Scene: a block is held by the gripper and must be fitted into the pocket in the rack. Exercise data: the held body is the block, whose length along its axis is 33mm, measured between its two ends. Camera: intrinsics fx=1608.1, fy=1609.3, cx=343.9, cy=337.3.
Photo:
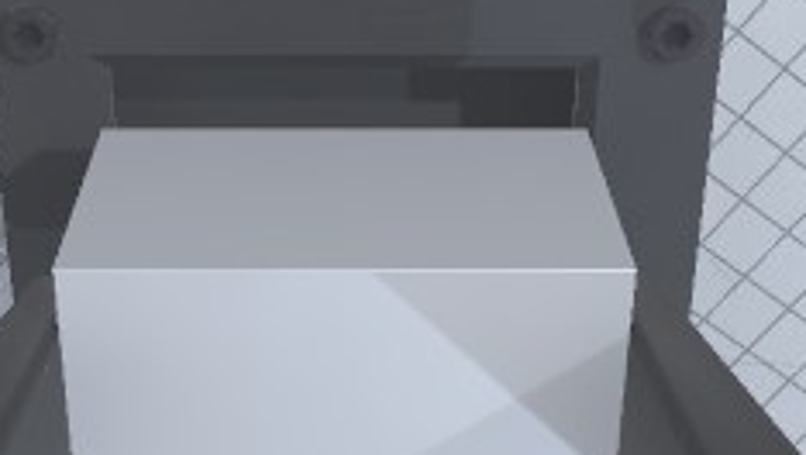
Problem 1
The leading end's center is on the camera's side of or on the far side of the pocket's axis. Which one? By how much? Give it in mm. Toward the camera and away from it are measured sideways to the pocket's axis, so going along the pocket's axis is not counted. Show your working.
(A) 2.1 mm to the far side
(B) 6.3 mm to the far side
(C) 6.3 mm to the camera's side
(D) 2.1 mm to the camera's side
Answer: Leading end at (344, 253), pocket at (344, 198)
Gap along the axis ≈ 10.2 mm
Pushed straight in, it lands at (344, 214)
Its miss has a component of 16.6 px away from the camera
Scale that way ≈ 7.91 px/mm
Offset = 16.6 / 7.91 = 2.1 mm
Final answer: A
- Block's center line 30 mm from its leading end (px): (344, 394)
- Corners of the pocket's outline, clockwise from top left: (107, 72), (581, 72), (562, 314), (125, 314)
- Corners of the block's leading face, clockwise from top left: (102, 129), (586, 129), (568, 368), (120, 368)
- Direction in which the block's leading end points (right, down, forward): [0.00, -0.49, 0.87]
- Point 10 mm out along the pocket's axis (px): (344, 235)
